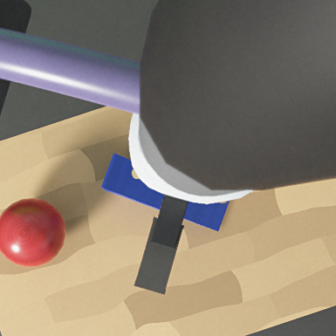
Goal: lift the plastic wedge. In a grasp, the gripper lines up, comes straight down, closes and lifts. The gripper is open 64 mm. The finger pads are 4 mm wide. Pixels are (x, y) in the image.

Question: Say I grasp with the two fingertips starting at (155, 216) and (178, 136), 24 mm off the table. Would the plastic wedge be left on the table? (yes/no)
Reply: no
